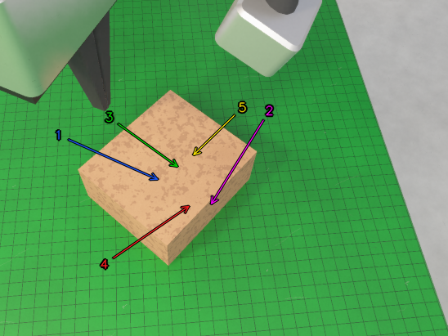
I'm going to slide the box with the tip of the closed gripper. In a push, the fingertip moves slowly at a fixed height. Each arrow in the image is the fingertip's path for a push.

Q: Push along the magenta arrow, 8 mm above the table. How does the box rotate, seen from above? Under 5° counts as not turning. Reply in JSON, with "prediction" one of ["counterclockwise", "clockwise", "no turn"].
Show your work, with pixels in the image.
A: The push goes from (263, 120) to (211, 203).
In the image, it goes mostly down.
The center of mass is at (169, 174). Projected to the push's height, it's at (169, 182).
The push's line passes right of the center of mass.
Pushing down, right of the center of mass, turns it clockwise.
Answer: {"prediction": "clockwise"}
